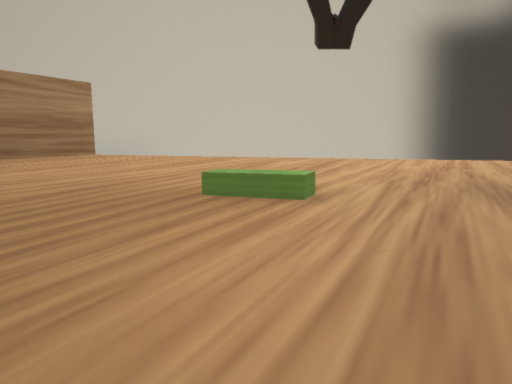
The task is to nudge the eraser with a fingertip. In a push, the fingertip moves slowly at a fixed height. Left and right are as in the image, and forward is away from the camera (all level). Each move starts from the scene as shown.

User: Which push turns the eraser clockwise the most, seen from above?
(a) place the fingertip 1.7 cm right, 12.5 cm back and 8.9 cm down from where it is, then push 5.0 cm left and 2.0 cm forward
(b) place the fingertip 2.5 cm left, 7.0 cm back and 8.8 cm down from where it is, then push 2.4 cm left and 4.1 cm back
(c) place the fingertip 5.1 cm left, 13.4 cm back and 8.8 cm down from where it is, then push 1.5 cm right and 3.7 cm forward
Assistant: (b)

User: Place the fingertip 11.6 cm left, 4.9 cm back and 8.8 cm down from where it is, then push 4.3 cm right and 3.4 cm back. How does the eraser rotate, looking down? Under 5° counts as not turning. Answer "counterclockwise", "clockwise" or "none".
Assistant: none

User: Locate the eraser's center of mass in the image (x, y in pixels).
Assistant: [258, 183]

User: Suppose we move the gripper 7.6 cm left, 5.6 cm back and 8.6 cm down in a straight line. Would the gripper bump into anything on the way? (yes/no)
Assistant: no

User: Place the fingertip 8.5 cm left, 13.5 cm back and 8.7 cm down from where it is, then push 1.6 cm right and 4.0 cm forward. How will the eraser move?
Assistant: It slides, and turns clockwise by about 30° (seen from above).

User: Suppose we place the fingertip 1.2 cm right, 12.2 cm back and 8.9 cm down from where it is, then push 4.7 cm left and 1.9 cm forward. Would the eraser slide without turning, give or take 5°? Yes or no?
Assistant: Yes

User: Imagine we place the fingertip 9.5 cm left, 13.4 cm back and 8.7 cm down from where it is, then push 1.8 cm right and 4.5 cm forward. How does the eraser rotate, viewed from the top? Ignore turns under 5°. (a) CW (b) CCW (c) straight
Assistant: a

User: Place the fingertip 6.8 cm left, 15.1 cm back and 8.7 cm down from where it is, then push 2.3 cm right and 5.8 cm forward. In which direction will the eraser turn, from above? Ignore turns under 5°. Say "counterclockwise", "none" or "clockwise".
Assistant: counterclockwise
